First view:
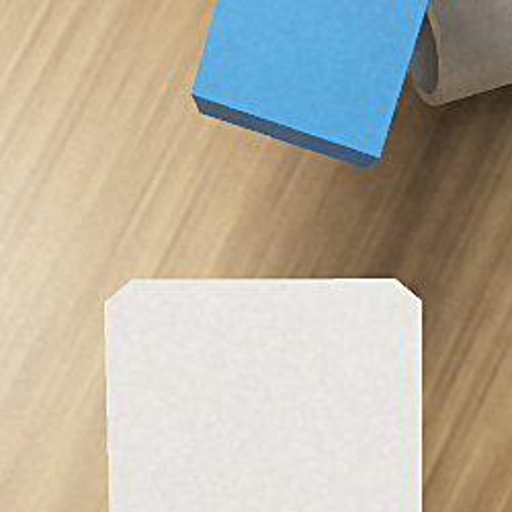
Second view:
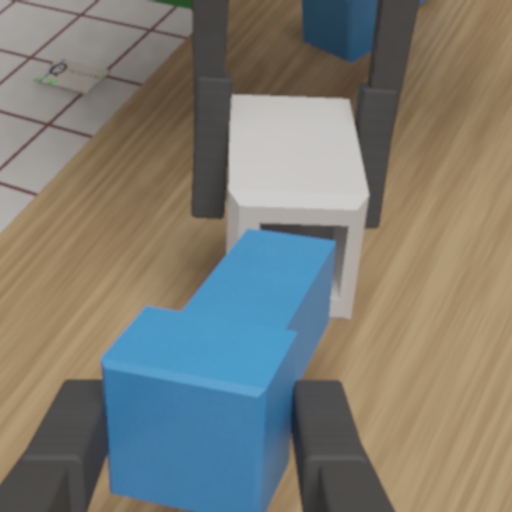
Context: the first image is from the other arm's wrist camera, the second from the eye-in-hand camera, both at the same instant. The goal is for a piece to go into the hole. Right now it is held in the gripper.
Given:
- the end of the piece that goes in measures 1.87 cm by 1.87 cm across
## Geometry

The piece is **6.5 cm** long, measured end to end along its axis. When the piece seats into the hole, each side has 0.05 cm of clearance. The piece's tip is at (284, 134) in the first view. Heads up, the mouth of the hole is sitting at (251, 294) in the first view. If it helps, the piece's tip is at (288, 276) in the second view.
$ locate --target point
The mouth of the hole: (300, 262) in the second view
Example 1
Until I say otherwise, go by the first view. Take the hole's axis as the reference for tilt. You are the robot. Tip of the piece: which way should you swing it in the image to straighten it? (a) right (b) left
a
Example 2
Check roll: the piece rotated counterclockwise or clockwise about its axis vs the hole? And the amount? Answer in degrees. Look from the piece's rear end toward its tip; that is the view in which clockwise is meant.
Counterclockwise, 2 deg
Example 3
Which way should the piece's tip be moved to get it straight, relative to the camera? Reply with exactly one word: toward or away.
toward
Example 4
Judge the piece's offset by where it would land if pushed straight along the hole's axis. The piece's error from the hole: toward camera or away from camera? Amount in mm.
Toward camera, 6.2 mm.
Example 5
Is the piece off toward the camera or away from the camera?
toward the camera
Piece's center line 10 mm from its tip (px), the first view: (314, 33)
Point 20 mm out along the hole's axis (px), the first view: (248, 100)
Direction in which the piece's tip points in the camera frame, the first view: [-0.30, 0.93, 0.23]
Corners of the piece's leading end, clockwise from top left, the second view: (247, 228), (335, 241), (328, 323), (244, 308)
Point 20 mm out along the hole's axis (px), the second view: (305, 314)
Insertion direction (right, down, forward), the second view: [0.00, -0.67, 0.74]
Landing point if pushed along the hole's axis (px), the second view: (286, 238)
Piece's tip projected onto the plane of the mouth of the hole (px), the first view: (286, 287)
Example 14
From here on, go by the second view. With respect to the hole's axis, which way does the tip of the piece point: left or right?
Right
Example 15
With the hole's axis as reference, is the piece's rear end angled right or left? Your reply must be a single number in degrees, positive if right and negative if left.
-17
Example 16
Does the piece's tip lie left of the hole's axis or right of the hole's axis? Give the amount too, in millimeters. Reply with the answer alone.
Left, 2.8 mm
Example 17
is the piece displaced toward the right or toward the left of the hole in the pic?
toward the left
